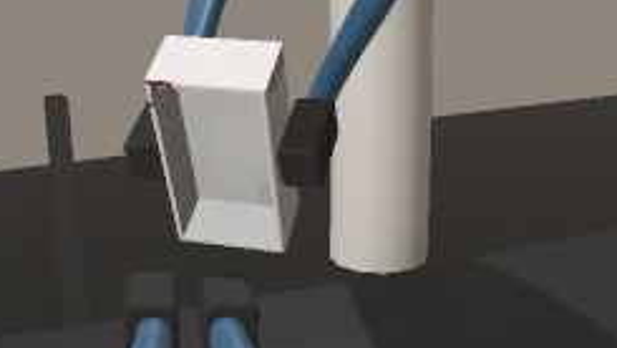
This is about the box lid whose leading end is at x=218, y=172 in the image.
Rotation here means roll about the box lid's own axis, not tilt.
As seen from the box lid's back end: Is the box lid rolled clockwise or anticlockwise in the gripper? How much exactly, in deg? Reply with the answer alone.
4° anticlockwise
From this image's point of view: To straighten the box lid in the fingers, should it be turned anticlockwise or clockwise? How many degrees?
4° anticlockwise
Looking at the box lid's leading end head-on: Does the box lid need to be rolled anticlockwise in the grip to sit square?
Yes
